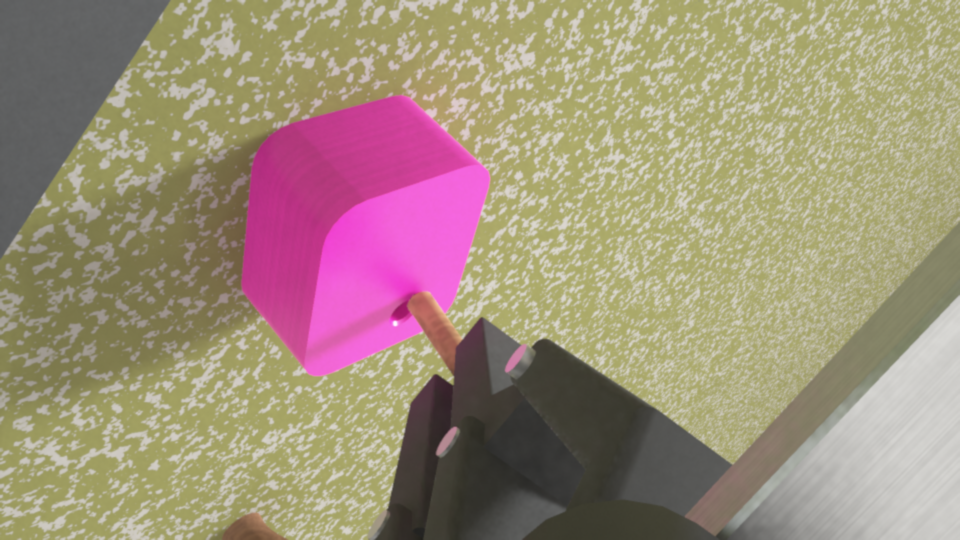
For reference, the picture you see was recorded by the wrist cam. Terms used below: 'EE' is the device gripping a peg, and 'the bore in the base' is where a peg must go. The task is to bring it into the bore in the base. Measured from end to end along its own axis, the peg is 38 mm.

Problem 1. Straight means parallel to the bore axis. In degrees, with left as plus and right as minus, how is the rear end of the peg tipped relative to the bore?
+7.0°
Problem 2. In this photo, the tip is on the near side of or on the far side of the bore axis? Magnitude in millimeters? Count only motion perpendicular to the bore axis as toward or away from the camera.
1 mm to the near side
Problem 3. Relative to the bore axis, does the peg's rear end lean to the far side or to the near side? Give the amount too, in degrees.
7.5° to the near side
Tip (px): (417, 298)
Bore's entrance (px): (403, 312)
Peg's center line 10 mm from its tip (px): (441, 333)
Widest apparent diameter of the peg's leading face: 18 px
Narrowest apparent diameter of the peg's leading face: 10 px
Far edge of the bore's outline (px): (408, 317)
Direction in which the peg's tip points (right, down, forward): [-0.49, -0.66, 0.57]
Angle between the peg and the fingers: 43.0°
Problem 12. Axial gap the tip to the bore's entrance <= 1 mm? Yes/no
Yes
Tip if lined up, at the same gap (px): (405, 314)
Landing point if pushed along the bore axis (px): (416, 296)
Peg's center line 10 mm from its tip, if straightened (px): (448, 331)
